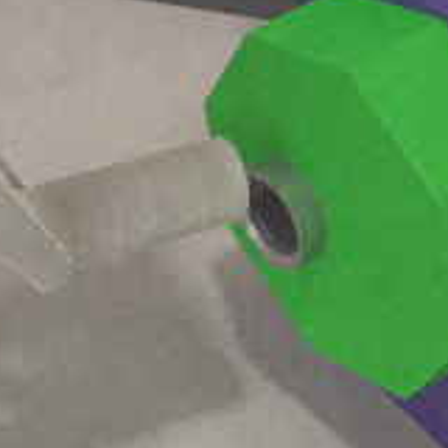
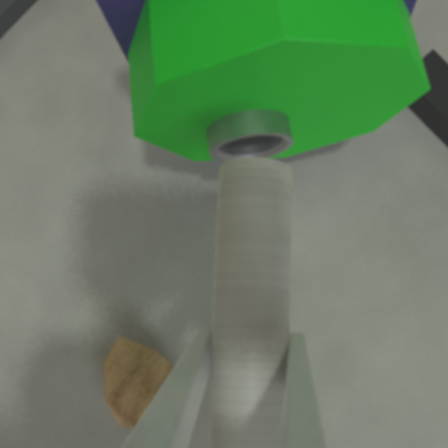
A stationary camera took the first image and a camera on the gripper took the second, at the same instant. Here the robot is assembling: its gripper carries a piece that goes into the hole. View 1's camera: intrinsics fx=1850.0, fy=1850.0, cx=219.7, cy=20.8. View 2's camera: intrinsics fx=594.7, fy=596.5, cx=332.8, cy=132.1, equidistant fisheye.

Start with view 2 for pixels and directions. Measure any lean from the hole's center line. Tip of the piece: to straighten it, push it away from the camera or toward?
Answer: Toward
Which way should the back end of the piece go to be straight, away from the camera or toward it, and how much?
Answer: Away from the camera, 3 degrees.
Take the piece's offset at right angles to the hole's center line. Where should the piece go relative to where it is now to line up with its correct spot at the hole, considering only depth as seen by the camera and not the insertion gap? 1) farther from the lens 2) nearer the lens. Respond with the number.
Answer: 1
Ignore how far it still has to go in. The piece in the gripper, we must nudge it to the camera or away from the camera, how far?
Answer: Away from the camera, 18.9 mm.
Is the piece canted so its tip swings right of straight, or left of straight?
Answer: Right
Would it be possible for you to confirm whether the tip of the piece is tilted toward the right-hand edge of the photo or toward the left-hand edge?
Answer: It is tilted toward the right-hand edge.
